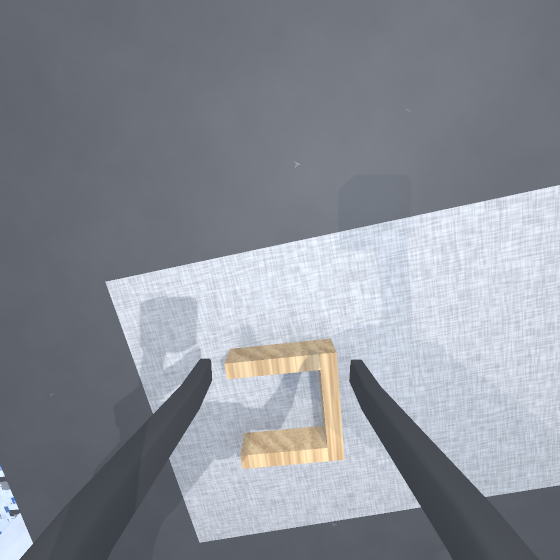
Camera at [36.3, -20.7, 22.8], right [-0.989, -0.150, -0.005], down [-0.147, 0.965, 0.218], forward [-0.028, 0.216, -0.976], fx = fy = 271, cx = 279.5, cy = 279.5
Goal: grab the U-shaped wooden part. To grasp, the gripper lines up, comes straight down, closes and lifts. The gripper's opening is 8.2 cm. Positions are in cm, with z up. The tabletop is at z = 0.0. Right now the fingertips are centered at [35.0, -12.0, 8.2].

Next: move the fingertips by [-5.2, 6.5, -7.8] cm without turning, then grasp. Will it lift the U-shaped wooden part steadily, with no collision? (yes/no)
yes

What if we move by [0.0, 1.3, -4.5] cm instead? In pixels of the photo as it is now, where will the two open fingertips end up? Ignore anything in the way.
[224, 353] and [331, 353]

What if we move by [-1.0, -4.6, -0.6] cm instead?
[239, 297] and [380, 297]
